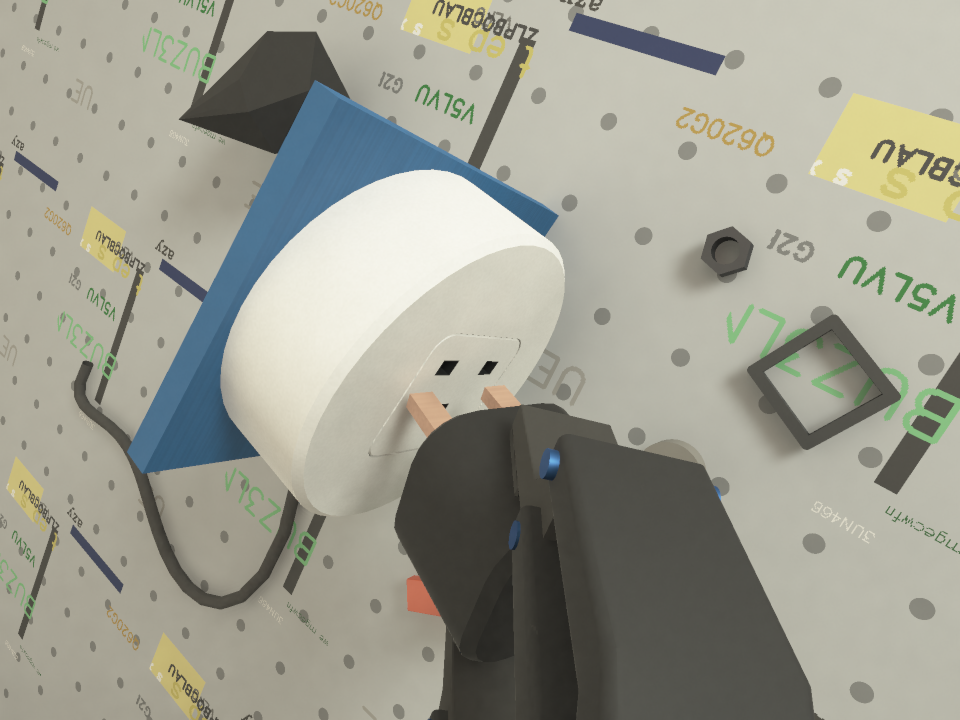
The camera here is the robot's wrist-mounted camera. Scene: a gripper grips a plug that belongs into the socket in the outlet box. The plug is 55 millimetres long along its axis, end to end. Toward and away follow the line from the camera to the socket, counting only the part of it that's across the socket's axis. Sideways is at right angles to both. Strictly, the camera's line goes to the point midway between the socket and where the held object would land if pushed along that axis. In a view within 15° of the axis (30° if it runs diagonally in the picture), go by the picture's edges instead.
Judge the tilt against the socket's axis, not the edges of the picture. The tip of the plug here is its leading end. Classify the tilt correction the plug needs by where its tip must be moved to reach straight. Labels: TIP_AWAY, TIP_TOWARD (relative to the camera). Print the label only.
TIP_TOWARD

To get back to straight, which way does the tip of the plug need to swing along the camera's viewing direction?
Toward the camera

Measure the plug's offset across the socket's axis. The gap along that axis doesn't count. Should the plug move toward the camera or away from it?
away

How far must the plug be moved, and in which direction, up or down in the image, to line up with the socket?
6 mm up

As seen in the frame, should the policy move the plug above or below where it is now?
Above

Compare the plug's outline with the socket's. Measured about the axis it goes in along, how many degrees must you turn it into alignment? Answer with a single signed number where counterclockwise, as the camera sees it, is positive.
-19 degrees

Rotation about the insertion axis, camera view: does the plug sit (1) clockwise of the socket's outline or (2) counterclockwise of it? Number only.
2

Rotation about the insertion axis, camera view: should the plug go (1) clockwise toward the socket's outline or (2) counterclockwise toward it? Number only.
1

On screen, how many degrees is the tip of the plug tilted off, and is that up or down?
7°, up

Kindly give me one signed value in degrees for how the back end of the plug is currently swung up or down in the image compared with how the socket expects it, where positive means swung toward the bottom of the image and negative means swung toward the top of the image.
+7°

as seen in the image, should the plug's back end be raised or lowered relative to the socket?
it should be raised.
